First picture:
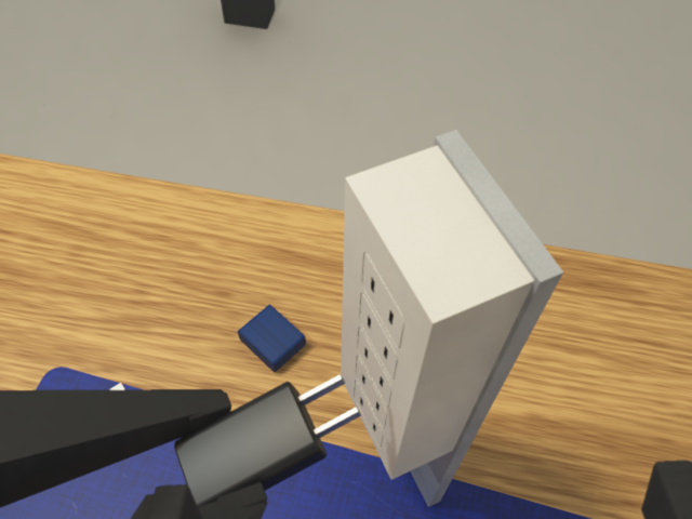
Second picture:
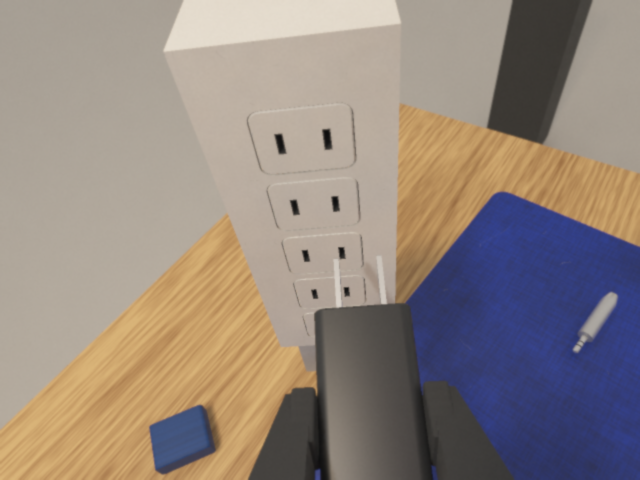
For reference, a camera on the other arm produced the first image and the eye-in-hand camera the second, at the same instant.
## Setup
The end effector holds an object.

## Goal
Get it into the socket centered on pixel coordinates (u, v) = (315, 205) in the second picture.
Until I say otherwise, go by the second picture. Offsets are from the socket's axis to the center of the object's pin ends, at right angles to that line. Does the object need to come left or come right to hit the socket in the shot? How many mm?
Left, 12.2 mm
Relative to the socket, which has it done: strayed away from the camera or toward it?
away
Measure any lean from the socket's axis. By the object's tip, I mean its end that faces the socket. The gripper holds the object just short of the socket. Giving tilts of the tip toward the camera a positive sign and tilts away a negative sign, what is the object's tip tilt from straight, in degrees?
+14°
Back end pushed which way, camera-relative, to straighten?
Toward the camera.
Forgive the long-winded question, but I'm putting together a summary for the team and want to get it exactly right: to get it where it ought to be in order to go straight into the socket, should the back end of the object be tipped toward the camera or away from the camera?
Toward
